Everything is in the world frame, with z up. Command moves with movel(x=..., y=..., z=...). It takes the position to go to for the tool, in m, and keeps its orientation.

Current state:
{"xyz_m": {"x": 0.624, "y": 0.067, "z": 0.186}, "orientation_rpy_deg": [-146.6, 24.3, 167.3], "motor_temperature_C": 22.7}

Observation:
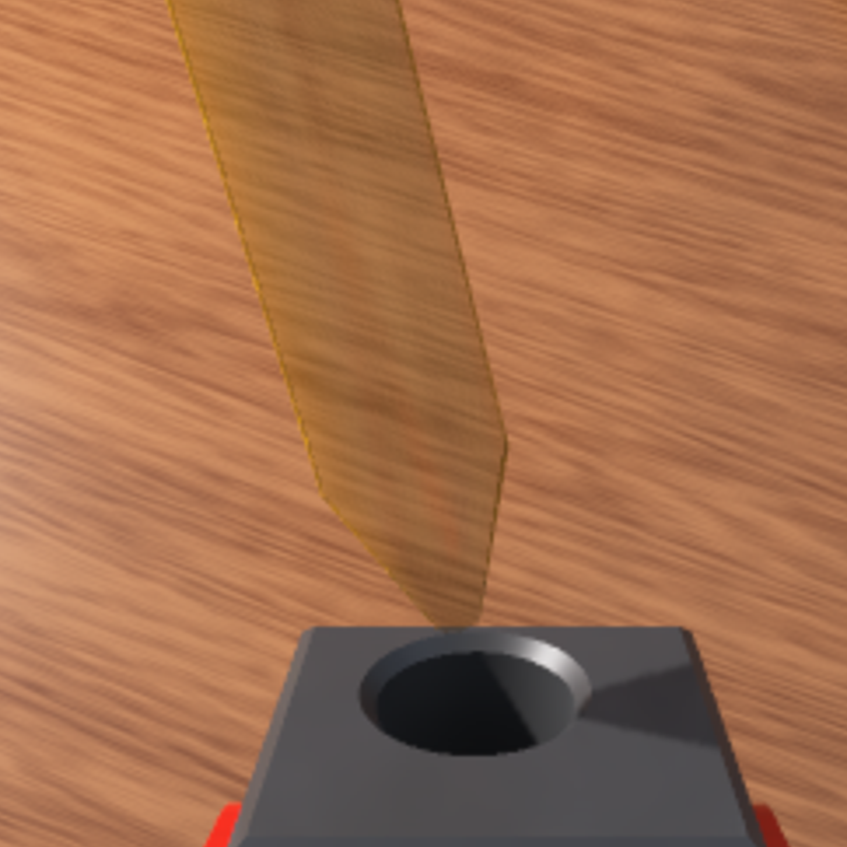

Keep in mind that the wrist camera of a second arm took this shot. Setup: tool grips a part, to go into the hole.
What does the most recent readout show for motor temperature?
22.7 C
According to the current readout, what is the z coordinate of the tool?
0.186
